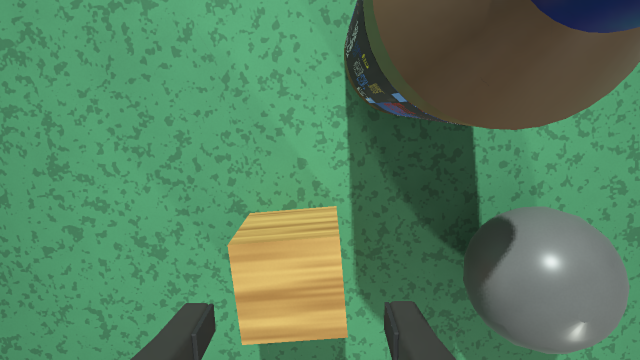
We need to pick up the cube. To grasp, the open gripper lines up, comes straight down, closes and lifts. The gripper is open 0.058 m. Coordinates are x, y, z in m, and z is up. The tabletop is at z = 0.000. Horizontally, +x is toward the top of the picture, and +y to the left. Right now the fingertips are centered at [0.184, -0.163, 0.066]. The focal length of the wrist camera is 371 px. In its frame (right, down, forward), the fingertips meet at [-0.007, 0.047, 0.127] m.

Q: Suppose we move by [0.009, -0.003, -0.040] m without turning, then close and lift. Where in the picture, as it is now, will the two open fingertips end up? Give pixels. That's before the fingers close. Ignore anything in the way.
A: [247, 247] and [378, 246]

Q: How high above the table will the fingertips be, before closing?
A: 0.026 m

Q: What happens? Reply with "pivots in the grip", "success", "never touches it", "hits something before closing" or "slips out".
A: hits something before closing
